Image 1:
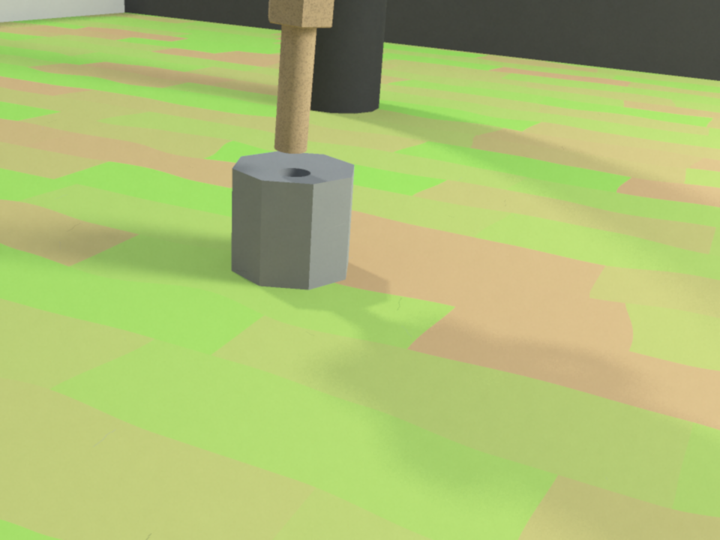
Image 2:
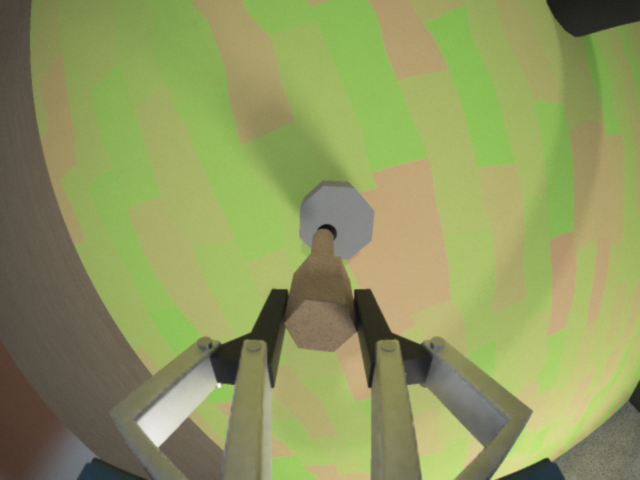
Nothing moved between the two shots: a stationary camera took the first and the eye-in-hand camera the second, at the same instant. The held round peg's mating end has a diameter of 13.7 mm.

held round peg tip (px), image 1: (290, 148)
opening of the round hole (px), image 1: (293, 172)
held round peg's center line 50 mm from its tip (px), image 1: (299, 26)
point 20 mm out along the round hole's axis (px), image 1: (295, 125)
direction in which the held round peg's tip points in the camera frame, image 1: [-0.10, 0.90, 0.42]
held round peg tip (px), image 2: (323, 238)
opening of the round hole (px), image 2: (326, 234)
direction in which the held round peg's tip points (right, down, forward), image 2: [0.02, -0.37, 0.93]
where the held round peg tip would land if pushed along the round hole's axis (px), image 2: (323, 234)
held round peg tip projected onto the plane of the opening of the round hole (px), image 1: (289, 173)

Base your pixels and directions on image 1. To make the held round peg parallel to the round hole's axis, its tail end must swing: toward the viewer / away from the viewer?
away

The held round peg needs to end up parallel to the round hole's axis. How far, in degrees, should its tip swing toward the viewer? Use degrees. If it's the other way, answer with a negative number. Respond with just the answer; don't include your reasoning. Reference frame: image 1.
4

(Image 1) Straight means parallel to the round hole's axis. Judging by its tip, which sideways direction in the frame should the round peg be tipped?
Right

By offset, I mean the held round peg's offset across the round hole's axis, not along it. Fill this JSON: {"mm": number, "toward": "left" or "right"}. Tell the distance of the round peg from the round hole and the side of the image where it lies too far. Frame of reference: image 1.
{"mm": 1.8, "toward": "left"}

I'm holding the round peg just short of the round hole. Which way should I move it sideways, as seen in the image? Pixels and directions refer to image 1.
Right.

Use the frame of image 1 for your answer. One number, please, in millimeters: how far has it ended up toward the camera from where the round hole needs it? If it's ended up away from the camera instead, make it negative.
+1.9 mm

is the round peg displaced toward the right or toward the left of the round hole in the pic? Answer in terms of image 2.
toward the left

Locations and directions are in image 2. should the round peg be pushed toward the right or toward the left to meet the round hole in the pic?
toward the right
